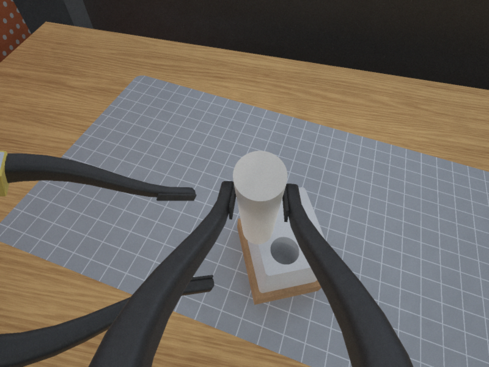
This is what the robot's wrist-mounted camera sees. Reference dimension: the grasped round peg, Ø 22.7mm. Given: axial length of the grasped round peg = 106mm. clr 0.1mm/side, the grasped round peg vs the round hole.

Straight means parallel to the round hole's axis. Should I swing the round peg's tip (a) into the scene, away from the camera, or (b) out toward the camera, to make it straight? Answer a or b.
b
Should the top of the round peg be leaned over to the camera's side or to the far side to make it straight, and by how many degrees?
To the far side, 14.3 degrees.
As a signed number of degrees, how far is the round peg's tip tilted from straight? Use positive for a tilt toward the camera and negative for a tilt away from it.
-14.3°
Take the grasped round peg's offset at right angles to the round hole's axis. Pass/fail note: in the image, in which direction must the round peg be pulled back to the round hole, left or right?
Right
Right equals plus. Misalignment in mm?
-24.5 mm
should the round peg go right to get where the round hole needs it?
yes
